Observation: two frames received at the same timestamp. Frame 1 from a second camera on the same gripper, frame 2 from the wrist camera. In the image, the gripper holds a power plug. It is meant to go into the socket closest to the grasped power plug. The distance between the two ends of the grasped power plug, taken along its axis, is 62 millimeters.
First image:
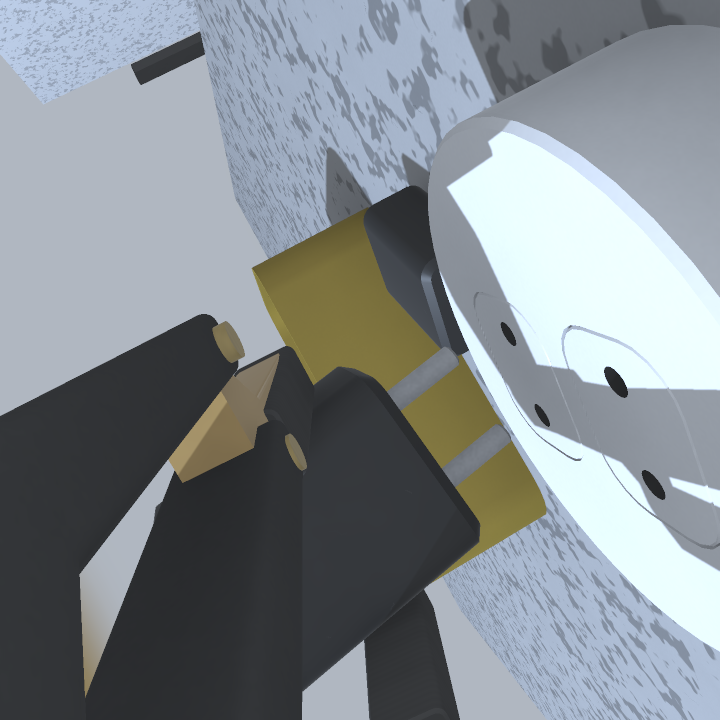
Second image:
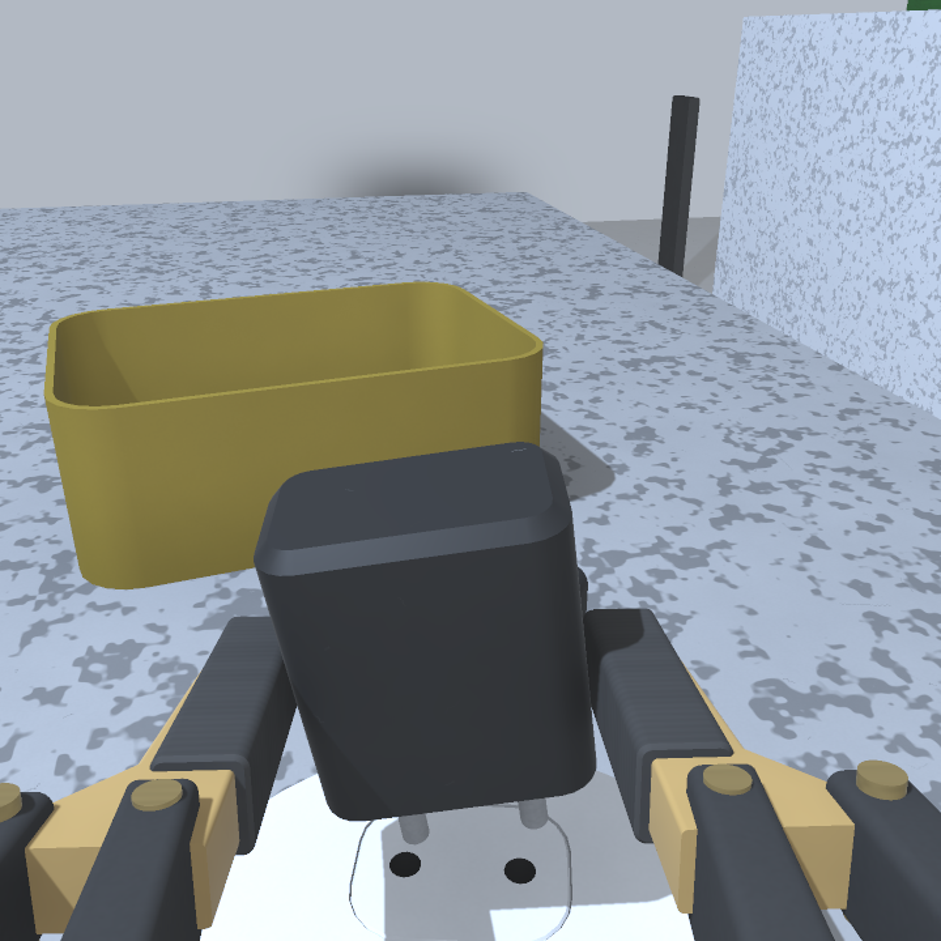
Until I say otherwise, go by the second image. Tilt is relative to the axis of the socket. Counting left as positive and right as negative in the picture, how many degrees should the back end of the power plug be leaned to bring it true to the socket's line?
-7.9°

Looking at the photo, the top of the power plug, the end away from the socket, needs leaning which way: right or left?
right

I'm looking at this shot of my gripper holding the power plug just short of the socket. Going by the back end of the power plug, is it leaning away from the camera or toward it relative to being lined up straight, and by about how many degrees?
Toward the camera, 4.1°

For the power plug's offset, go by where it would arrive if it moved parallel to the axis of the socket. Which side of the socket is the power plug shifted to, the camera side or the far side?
The camera side, 1 mm.

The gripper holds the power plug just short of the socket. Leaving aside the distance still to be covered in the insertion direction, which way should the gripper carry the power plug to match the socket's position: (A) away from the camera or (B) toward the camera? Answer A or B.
A

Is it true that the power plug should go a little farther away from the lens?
Yes

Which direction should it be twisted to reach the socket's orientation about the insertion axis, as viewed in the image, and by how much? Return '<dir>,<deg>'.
clockwise,5.9

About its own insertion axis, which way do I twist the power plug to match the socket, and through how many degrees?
Clockwise, through 5.9 degrees.

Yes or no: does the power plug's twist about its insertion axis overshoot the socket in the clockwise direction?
No

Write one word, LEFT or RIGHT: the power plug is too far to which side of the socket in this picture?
RIGHT
